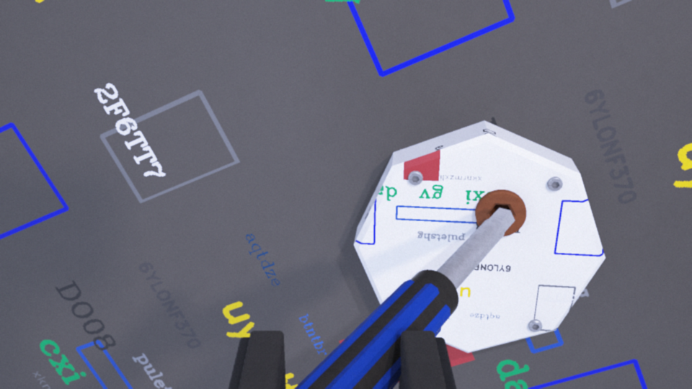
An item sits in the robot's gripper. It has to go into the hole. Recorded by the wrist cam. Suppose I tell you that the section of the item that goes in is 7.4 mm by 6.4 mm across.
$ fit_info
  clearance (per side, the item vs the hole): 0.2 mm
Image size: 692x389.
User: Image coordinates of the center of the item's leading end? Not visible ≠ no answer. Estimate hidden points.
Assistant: (504, 217)

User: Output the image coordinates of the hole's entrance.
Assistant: (501, 215)

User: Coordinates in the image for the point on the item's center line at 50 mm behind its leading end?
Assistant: (439, 287)

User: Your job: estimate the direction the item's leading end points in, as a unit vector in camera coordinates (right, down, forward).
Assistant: [0.54, -0.35, 0.77]

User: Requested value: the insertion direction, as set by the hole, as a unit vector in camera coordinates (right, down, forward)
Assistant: [0.11, -0.40, 0.91]

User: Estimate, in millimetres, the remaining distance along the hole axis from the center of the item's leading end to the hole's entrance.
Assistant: 7.4 mm

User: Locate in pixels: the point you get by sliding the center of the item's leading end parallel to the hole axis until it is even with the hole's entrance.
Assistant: (502, 207)

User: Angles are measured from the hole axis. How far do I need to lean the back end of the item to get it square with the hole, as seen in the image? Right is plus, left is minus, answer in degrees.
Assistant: 25°

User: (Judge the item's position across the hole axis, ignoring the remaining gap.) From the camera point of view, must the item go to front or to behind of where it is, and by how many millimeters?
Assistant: To behind, 2.6 mm
